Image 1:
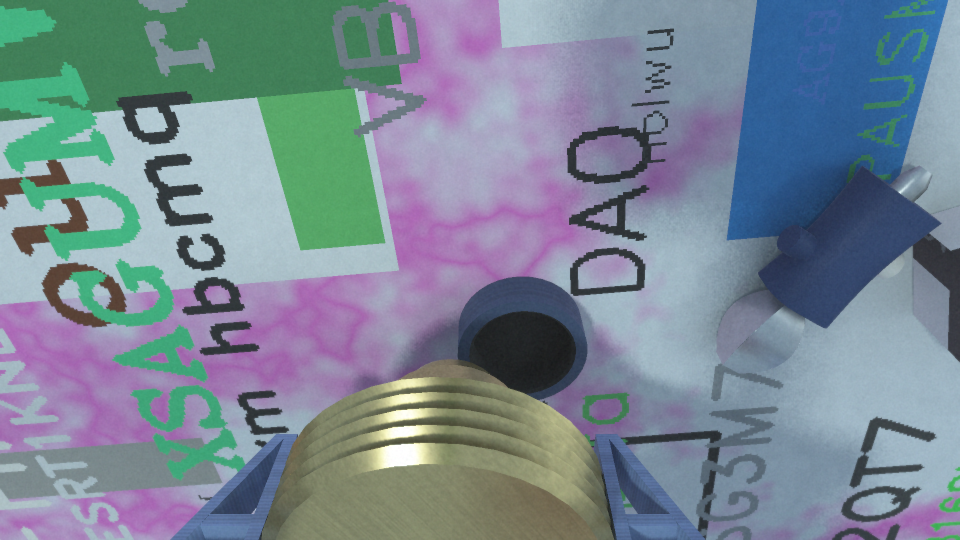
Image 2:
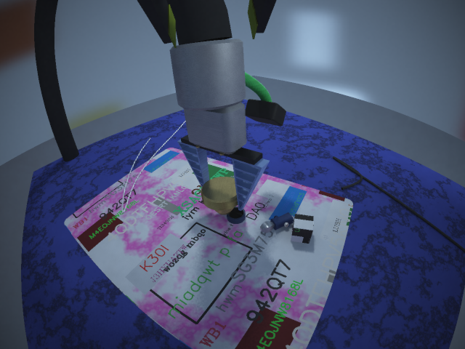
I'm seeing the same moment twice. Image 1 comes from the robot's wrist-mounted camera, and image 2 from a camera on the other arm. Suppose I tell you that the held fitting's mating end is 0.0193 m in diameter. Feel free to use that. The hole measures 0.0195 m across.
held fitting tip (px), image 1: (452, 395)
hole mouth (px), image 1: (522, 354)
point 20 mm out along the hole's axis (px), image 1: (530, 431)
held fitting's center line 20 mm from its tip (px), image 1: (446, 478)
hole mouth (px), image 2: (235, 212)
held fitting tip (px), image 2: (224, 210)
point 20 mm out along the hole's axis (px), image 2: (235, 201)
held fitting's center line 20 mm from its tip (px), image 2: (222, 198)
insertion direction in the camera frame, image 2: [0.05, 0.82, 0.57]
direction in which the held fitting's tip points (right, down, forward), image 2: [0.07, 0.82, 0.56]
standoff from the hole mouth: 3 mm
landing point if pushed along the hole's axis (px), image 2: (224, 211)
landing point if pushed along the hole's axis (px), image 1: (452, 383)

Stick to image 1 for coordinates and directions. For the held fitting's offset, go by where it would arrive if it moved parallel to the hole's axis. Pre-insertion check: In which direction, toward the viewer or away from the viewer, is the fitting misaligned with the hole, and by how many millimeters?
Away from the viewer, 7 mm

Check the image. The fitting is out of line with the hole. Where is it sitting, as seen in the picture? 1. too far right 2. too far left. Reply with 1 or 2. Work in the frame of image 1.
2

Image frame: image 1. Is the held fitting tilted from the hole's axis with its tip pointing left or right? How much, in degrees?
1° right
